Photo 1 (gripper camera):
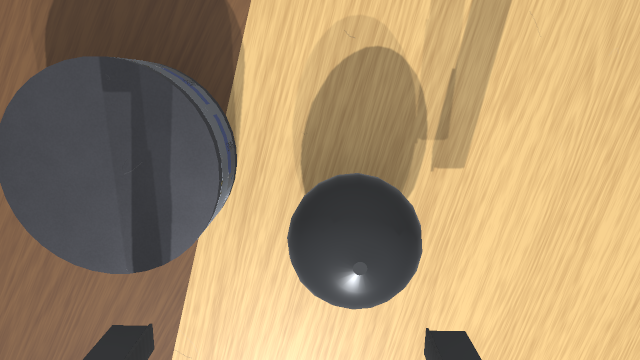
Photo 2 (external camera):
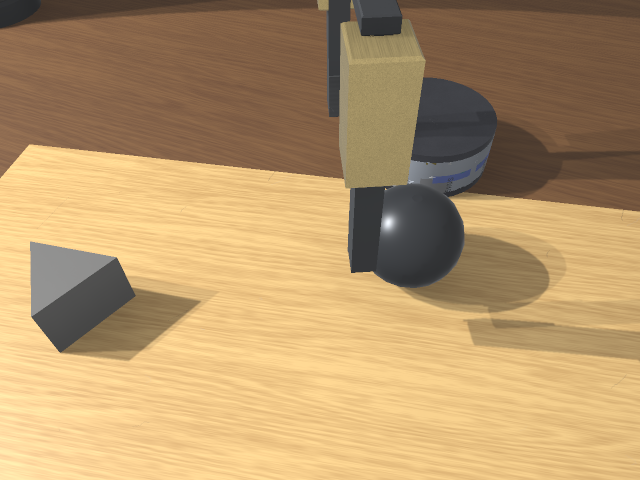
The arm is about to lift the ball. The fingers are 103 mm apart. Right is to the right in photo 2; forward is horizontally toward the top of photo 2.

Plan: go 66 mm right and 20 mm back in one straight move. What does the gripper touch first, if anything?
Nothing
